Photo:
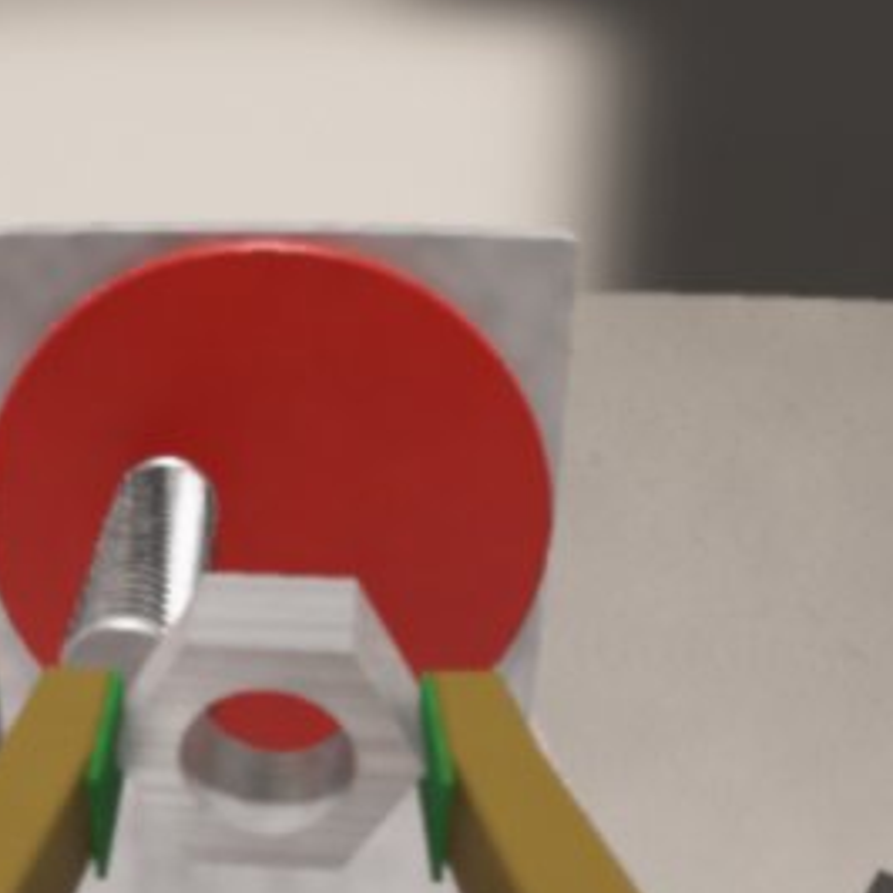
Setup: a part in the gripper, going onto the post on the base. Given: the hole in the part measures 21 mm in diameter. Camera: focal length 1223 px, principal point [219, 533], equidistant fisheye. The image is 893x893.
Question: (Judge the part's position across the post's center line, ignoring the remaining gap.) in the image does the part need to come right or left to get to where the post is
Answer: left

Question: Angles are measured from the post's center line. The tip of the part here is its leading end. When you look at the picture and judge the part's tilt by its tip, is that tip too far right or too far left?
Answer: The tip is too far right.

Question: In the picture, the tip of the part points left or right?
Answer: right

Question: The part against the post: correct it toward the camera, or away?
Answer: away

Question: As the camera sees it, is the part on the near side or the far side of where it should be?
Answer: the near side

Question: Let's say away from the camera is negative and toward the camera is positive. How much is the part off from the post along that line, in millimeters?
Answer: +13 mm
